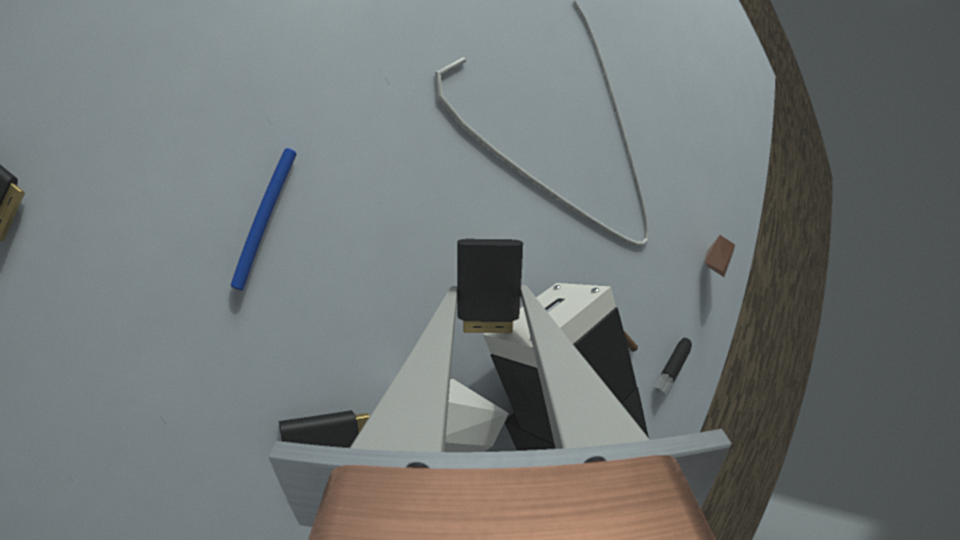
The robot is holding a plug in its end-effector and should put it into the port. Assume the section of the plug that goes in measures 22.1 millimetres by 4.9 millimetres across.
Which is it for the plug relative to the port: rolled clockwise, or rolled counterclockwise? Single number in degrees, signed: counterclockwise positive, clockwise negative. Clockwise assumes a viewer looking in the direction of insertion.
-36

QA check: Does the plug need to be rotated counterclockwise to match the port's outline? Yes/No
Yes

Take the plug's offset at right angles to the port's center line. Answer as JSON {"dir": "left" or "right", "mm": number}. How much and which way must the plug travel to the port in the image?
{"dir": "right", "mm": 29}

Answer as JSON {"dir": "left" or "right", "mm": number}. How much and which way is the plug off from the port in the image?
{"dir": "left", "mm": 29}

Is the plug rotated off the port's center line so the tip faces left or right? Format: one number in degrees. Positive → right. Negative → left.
-21

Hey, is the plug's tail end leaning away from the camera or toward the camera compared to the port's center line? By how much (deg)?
4° toward

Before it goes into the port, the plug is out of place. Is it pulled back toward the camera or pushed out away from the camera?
Pulled back

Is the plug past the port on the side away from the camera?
No

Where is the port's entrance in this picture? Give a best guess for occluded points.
(546, 309)

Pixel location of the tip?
(488, 330)

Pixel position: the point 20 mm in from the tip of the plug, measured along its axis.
(489, 289)

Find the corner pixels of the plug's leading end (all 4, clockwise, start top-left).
(463, 328), (512, 328), (513, 333), (463, 333)

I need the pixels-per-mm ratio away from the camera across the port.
0.9

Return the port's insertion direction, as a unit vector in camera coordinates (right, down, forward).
[0.35, 0.90, 0.26]

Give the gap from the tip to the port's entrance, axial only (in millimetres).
5

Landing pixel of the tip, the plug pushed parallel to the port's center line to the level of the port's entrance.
(492, 340)
